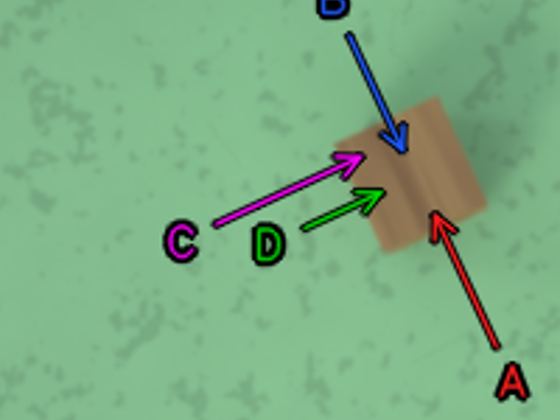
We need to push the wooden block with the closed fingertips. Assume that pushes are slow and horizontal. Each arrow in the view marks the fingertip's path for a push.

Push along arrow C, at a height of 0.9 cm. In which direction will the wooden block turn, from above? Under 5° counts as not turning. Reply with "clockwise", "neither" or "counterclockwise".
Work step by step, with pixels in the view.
The push goes from [215, 224] to [360, 157].
In the view, it goes mostly right.
The center of mass is at [414, 178].
The push's line passes above the center of mass.
Pushing right, above the center of mass, turns it clockwise.
Answer: clockwise
